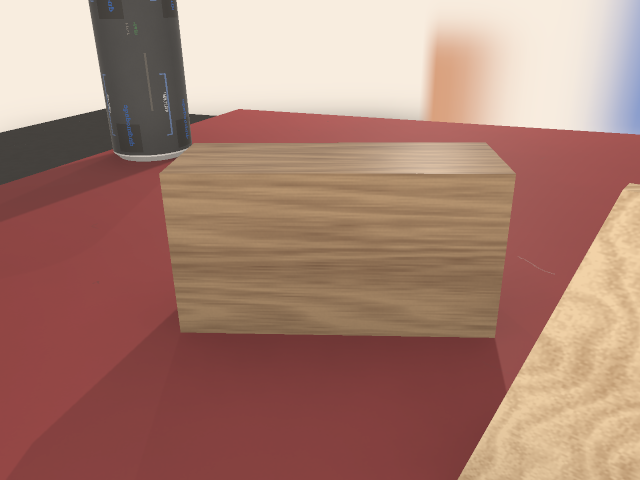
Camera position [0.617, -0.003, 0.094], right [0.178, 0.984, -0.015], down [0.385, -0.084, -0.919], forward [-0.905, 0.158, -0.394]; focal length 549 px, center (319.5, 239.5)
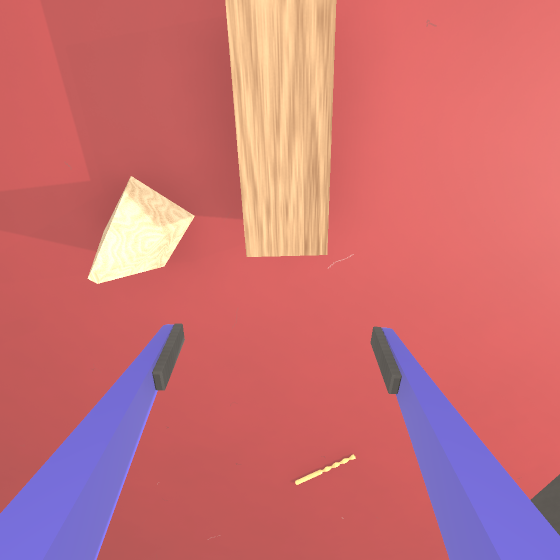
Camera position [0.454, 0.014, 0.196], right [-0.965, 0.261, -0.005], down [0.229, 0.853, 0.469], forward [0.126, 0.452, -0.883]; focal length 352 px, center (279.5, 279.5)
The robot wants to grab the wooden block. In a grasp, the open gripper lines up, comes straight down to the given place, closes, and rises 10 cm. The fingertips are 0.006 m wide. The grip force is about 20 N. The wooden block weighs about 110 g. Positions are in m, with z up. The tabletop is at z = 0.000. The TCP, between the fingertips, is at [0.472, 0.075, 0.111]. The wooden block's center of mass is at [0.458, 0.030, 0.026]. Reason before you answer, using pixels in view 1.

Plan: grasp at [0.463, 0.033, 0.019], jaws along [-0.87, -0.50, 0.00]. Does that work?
Open fingertips: [294, 235] and [415, 292]
Their height above the table: 0.019 m
Way in: a finger hits the wooden block at [284, 147].
Answer: No.
